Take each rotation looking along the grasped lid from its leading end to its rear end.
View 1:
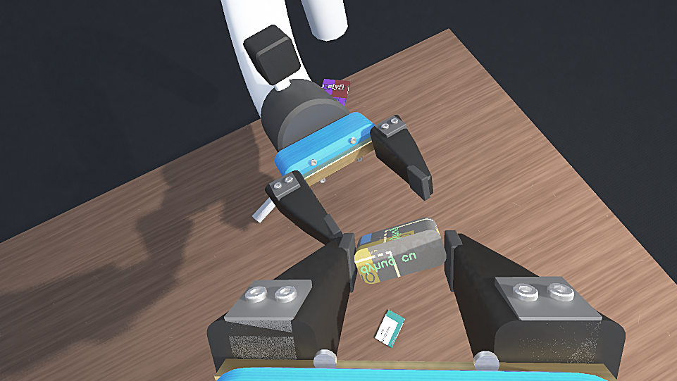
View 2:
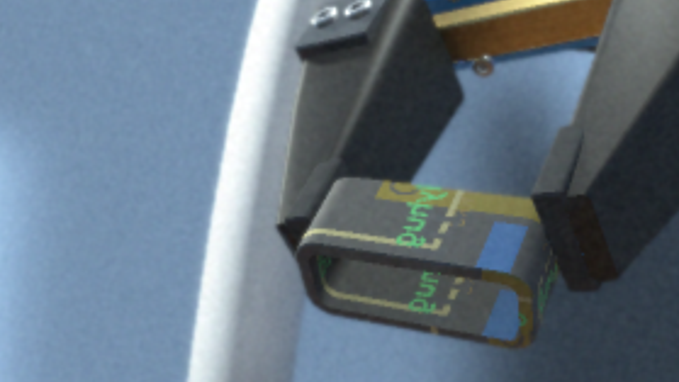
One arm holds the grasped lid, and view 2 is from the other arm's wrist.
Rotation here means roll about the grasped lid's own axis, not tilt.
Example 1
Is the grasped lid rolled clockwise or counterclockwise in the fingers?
Clockwise
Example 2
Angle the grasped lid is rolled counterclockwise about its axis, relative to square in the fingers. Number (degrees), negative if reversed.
-16
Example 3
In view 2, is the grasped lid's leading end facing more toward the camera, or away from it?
Toward
